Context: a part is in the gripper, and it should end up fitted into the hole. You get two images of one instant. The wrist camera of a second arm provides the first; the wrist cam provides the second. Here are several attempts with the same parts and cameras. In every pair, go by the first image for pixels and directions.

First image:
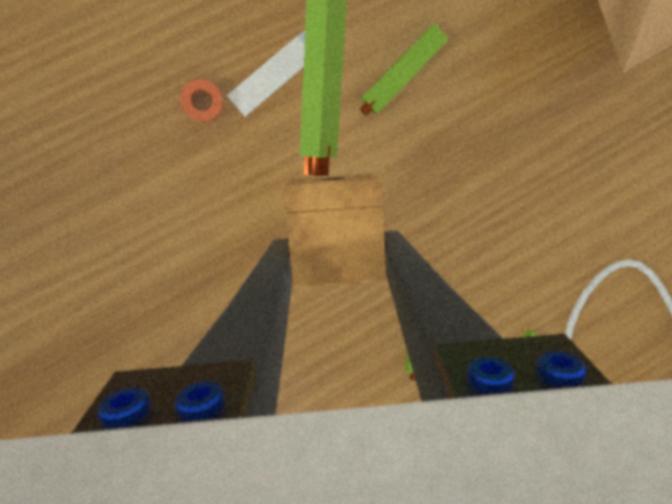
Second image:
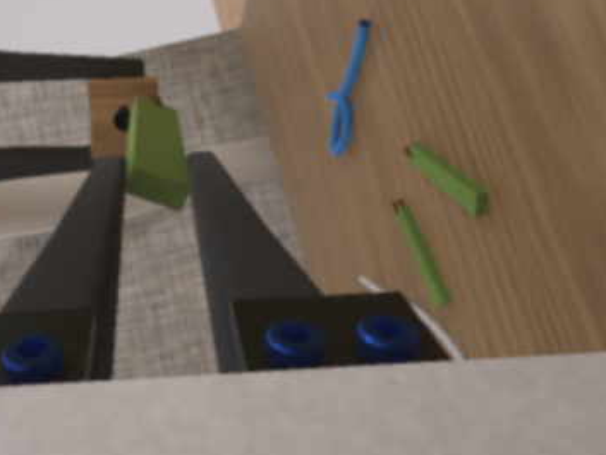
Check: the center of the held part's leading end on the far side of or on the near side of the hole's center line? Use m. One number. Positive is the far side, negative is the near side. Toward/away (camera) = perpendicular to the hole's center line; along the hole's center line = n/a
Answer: 0.0086
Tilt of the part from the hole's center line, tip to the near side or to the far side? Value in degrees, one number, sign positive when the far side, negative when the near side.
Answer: 0
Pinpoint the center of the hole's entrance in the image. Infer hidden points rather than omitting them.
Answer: (332, 178)
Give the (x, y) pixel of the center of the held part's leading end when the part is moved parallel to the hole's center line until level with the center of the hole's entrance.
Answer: (318, 177)
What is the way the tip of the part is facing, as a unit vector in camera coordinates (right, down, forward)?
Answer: [-0.07, 0.98, 0.20]
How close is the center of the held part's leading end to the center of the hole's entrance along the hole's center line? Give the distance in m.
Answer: 0.0005 m

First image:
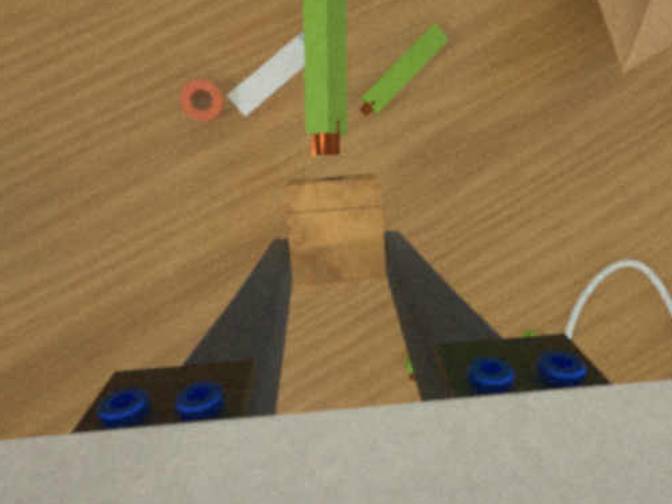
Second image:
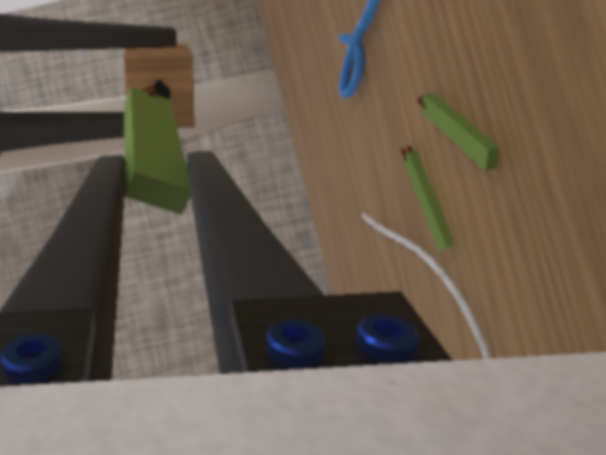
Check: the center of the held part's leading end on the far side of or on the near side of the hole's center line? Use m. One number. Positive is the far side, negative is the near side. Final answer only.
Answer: -0.0039
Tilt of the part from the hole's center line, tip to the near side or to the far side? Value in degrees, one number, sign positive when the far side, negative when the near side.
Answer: -2
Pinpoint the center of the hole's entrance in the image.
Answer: (332, 178)
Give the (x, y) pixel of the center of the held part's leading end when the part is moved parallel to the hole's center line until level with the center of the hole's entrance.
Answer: (329, 180)
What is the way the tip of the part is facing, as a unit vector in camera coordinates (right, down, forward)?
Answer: [0.00, 0.98, 0.17]
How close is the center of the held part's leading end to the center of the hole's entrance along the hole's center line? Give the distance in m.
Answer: 0.0059 m

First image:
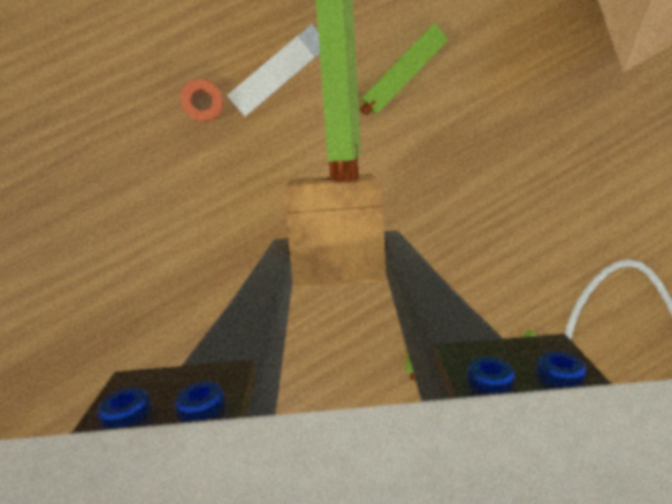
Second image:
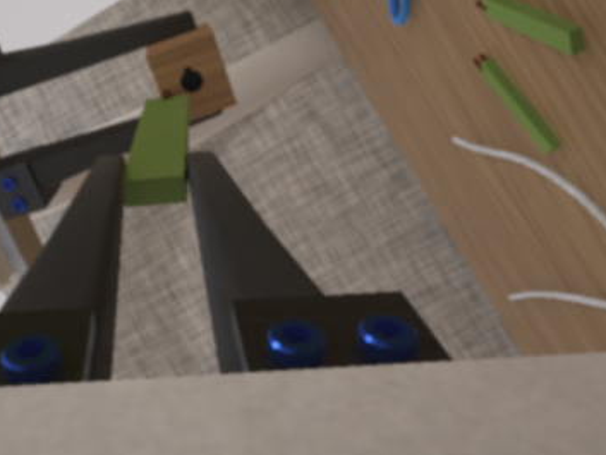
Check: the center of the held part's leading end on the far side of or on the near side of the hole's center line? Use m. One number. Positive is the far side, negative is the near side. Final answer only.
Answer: -0.0081
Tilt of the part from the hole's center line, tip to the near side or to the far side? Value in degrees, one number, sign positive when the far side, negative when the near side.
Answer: 3
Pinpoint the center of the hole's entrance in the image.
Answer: (332, 178)
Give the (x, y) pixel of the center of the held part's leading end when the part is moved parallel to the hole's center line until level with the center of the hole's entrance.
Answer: (346, 180)
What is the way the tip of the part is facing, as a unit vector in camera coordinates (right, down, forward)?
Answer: [0.06, 0.96, 0.26]
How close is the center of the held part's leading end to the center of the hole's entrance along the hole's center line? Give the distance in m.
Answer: 0.0003 m

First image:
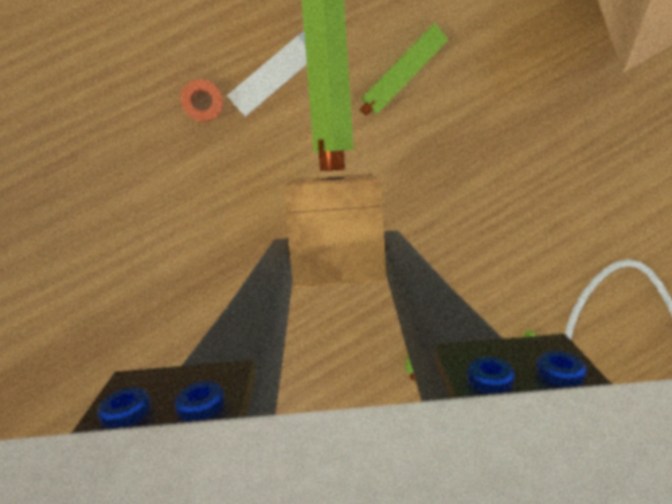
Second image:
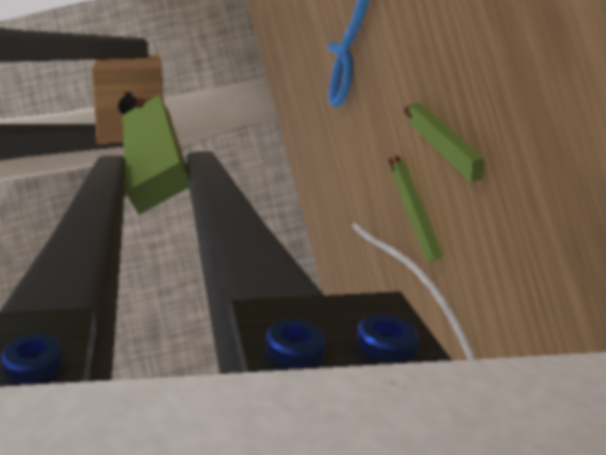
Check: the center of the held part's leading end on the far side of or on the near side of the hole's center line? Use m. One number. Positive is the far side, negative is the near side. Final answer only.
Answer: 0.0047
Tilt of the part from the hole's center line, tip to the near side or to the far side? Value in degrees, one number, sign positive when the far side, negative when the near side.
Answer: -2
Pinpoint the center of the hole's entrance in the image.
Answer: (332, 178)
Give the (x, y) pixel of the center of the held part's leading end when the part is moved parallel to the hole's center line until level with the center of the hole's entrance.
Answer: (334, 177)
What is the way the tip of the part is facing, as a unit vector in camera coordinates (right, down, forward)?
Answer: [0.06, 0.98, 0.17]
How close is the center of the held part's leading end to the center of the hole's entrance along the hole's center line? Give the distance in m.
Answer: 0.0017 m
